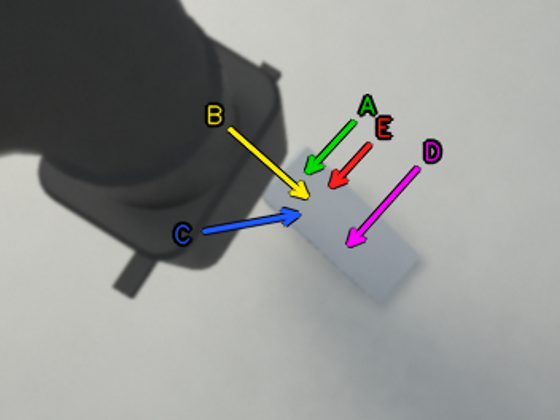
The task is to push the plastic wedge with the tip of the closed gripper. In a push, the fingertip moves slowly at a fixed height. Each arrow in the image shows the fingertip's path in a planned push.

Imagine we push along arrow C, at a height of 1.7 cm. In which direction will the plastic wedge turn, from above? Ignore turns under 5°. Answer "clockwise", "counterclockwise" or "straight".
clockwise
